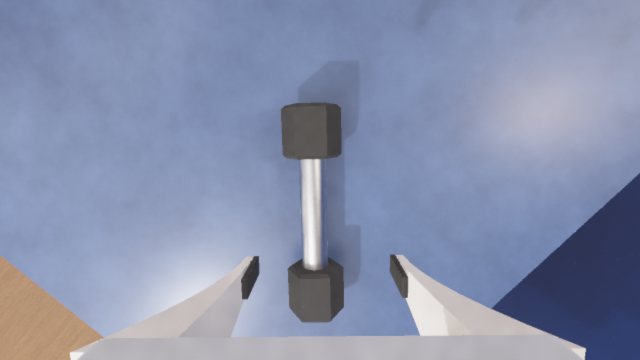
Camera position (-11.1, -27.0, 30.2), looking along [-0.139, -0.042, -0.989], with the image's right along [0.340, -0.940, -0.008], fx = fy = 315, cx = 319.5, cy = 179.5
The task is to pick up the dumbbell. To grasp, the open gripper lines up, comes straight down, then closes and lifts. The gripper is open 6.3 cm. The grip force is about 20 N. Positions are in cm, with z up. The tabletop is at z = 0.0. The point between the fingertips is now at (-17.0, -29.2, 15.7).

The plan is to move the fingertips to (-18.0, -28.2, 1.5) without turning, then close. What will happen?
It's held firmly, and lifts cleanly.

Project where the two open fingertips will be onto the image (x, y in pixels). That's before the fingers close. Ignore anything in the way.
(275, 208) and (343, 207)

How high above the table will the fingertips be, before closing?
1.5 cm

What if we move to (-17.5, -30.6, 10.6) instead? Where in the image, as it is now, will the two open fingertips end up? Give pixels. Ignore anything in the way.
(292, 246) and (389, 245)

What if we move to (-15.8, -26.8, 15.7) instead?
(220, 226) and (352, 225)

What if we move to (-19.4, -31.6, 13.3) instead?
(293, 299) and (403, 298)

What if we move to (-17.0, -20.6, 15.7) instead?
(88, 205) and (220, 203)

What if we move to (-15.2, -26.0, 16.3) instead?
(201, 210) and (340, 209)

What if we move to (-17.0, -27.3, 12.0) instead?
(241, 229) and (347, 227)

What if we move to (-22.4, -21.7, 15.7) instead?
(83, 311) and (209, 310)

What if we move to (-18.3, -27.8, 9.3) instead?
(253, 237) and (344, 236)
